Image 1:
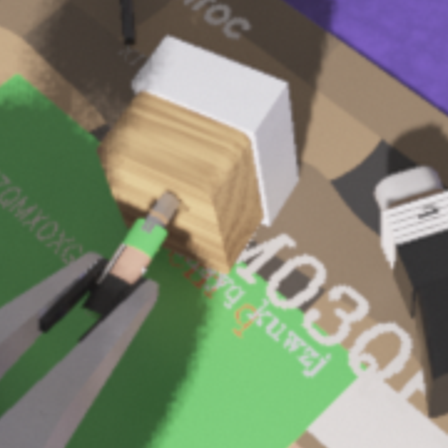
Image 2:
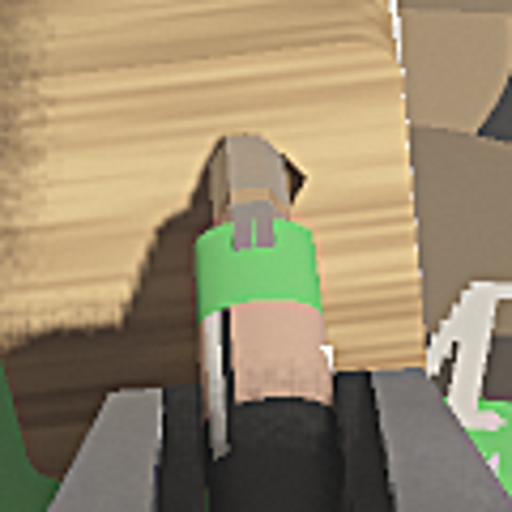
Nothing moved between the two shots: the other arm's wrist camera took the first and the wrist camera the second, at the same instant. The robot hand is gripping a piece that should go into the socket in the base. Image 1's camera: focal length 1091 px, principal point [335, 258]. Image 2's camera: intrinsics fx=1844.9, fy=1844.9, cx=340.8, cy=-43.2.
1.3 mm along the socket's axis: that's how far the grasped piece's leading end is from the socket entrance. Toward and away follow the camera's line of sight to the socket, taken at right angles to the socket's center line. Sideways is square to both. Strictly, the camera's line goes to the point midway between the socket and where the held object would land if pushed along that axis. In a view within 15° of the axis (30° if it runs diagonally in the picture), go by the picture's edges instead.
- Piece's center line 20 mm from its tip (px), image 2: [263, 352]
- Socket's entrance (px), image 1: [179, 203]
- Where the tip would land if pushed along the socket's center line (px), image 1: [173, 194]

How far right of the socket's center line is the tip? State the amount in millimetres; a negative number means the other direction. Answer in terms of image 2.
-1.4

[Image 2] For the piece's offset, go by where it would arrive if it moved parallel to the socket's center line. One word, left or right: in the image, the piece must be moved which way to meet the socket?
right
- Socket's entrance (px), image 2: [265, 183]

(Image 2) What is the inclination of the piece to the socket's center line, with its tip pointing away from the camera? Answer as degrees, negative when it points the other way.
-2

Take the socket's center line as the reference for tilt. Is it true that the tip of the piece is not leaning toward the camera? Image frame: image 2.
No
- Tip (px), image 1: [170, 198]
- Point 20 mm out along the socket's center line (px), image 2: [278, 370]
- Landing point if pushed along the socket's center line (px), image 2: [245, 147]
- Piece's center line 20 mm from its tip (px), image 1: [131, 259]
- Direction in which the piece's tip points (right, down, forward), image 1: [0.44, -0.80, 0.41]
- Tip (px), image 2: [246, 158]

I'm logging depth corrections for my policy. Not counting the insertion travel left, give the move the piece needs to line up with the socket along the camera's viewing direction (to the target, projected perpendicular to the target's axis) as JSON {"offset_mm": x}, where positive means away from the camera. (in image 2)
{"offset_mm": 3.7}

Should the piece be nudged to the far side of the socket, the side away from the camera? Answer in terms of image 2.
Yes
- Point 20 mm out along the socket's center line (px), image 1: [138, 263]

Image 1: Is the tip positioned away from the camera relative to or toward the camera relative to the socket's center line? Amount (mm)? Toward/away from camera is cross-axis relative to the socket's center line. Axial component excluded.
2.9 mm toward

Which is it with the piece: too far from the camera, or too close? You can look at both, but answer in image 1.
Too close to the camera, 2.9 mm.
